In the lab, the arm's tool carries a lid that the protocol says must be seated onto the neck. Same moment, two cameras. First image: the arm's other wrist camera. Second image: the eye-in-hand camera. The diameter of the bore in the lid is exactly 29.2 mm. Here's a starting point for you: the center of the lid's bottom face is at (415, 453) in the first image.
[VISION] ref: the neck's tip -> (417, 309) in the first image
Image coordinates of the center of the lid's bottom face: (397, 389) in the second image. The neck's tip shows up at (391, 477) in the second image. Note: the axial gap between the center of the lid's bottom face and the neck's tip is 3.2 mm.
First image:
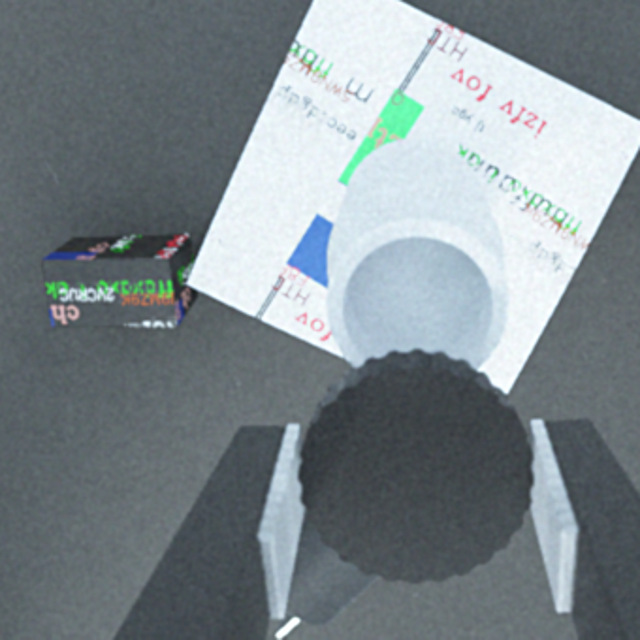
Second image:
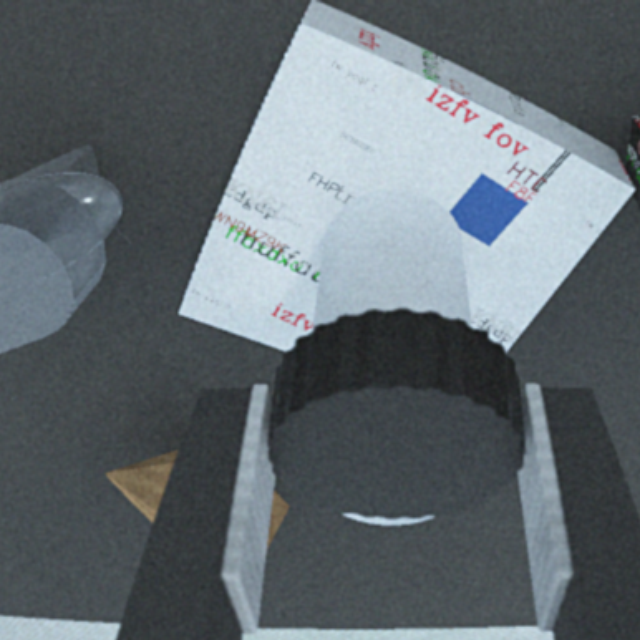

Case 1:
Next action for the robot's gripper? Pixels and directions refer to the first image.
Swing the lid's tail end 10 deg farther from the camera, pivoting on its leading end. Shift the lid 1 mm right and 23 mm closer to the camera. Then slide it straight on.
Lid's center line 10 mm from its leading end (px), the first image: (416, 475)
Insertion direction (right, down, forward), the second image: [-0.03, -0.74, 0.67]
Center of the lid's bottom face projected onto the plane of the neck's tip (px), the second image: (397, 373)
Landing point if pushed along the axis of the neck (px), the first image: (415, 444)
